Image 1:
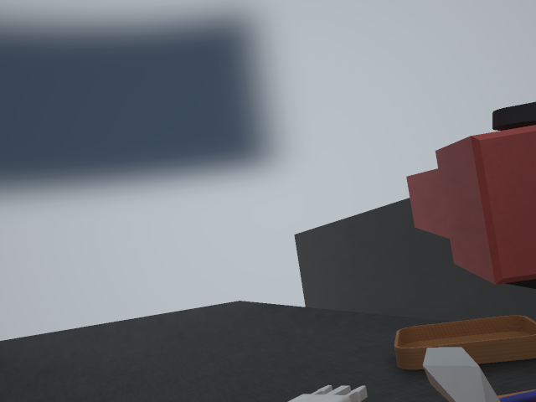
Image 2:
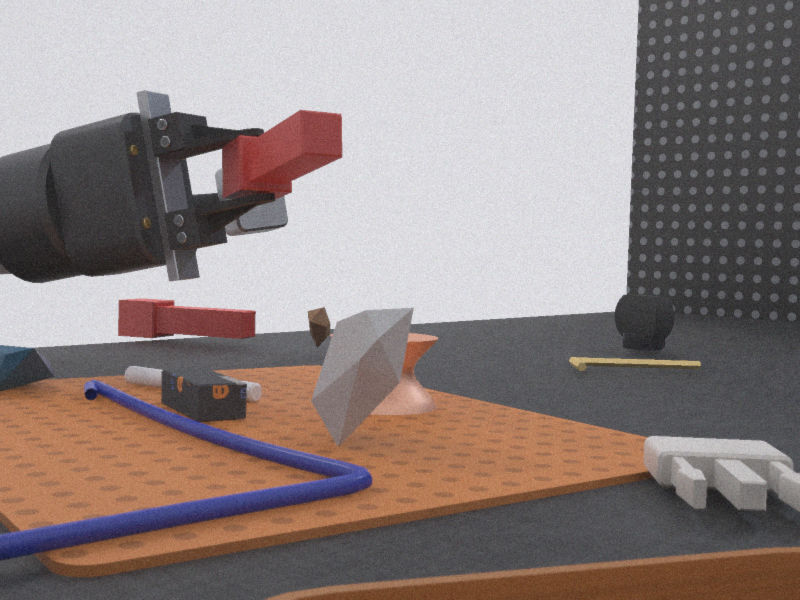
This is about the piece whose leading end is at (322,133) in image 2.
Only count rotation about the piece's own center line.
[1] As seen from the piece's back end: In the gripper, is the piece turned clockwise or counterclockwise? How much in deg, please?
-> counterclockwise, 9°
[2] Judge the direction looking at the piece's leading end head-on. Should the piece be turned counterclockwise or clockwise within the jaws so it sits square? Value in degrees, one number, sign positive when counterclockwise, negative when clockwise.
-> 9
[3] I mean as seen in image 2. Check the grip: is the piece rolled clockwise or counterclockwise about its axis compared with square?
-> clockwise
